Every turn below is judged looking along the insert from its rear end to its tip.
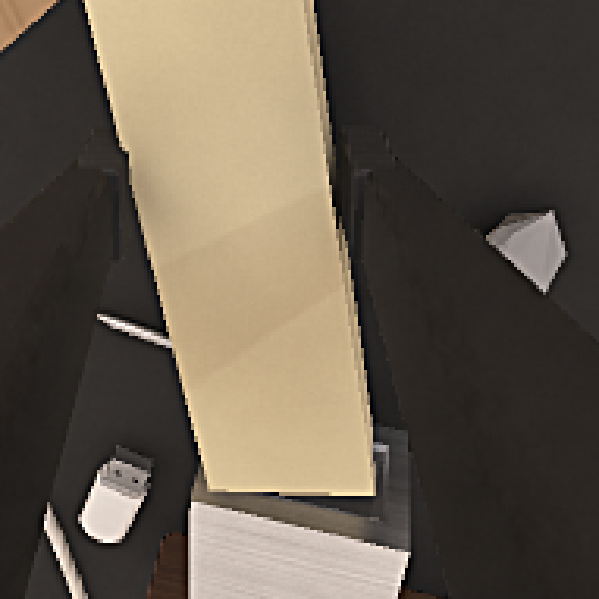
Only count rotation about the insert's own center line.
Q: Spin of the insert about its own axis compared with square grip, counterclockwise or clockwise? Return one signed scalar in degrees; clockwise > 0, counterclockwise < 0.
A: 8

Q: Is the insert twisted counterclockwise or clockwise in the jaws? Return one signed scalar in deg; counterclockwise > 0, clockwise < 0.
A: -8
